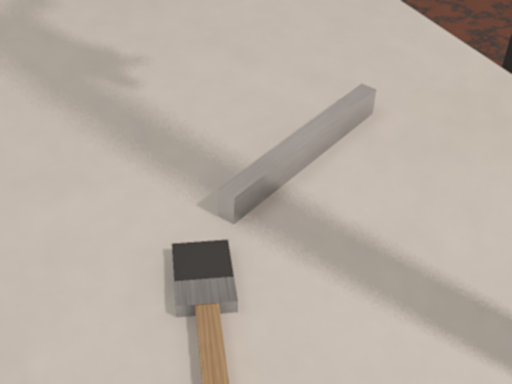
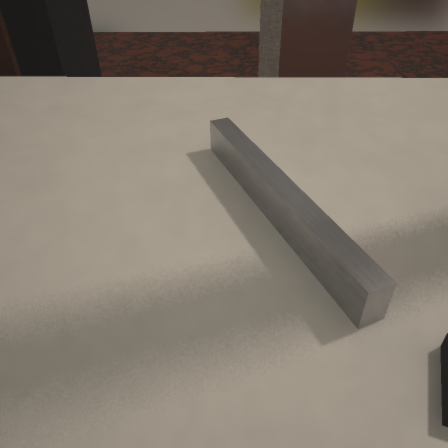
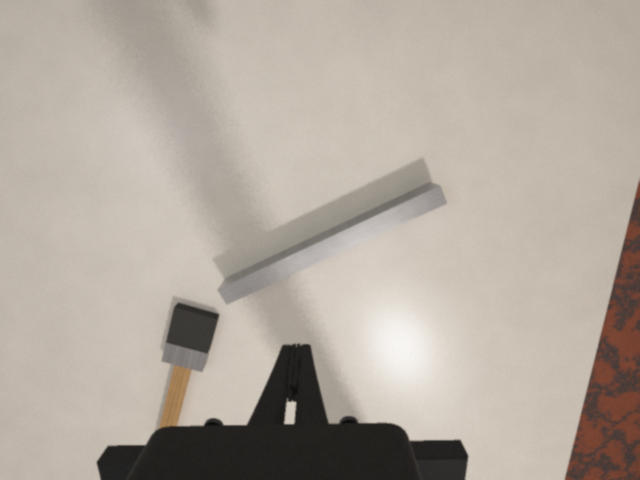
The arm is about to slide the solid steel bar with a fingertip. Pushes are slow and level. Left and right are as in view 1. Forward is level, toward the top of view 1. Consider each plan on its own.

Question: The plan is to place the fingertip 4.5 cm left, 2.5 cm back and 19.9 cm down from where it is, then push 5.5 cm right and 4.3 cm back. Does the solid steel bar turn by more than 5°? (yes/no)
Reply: yes

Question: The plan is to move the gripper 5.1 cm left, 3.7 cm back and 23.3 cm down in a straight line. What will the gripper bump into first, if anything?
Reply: The table

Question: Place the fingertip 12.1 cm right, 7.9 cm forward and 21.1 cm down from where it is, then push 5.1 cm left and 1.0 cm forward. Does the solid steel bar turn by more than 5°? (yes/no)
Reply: yes

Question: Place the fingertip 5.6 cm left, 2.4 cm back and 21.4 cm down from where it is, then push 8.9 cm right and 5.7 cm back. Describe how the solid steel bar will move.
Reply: It slides, and turns counterclockwise by about 30° (seen from above).

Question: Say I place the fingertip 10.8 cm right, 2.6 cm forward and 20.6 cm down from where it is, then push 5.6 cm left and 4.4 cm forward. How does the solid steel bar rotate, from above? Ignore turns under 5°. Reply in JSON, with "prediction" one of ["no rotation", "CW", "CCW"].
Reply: {"prediction": "CCW"}
